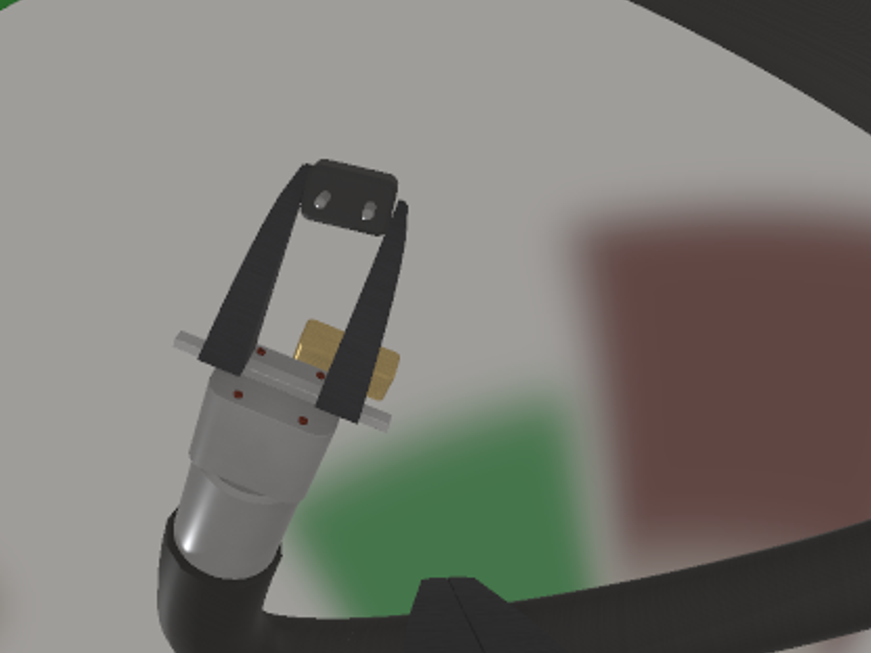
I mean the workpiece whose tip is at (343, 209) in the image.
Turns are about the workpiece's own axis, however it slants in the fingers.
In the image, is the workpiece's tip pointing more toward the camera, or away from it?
toward

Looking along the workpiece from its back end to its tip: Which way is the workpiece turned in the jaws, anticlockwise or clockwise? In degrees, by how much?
clockwise, 8°
